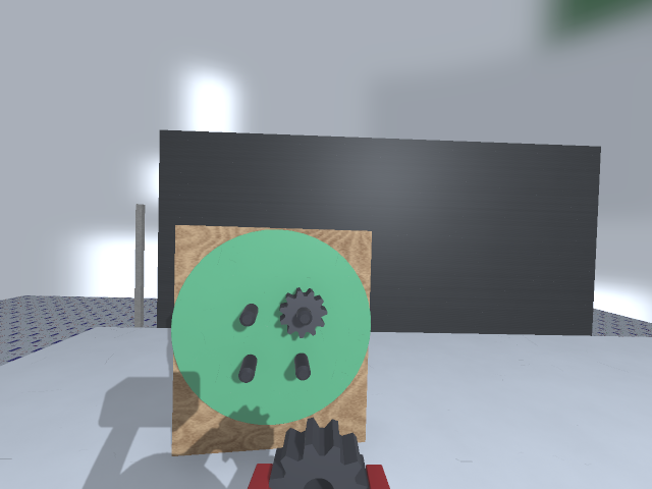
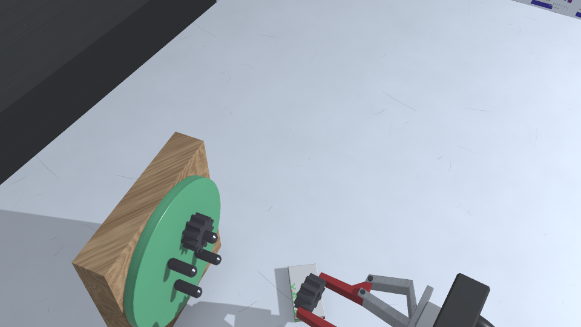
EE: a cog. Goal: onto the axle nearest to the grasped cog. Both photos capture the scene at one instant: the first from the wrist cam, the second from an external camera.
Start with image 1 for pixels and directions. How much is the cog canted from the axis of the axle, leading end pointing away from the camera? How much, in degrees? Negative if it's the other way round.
+2
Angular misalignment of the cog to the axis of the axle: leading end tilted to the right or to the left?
right
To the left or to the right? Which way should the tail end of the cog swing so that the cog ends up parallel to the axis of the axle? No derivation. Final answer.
right
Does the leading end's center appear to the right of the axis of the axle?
yes
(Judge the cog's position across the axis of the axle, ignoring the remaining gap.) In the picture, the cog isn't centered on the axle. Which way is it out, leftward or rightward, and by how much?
Rightward, 1 mm
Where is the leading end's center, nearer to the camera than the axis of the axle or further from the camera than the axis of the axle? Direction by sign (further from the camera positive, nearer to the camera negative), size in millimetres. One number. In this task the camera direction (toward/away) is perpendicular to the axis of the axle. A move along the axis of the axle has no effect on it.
-6
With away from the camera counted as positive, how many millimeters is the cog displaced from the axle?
-6 mm
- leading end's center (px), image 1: (319, 460)
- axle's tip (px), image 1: (303, 374)
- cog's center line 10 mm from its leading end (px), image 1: (318, 484)
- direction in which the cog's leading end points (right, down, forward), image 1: [-0.01, -0.02, 1.00]
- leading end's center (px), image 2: (303, 289)
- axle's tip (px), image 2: (219, 261)
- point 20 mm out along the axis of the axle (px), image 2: (240, 268)
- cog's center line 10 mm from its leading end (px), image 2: (313, 295)
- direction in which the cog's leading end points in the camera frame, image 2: [-0.86, -0.39, 0.34]
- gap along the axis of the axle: 80 mm
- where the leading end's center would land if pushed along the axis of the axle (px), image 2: (219, 257)
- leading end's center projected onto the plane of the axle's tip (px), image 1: (303, 364)
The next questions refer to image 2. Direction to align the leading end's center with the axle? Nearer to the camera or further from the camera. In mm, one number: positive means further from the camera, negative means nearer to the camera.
+6
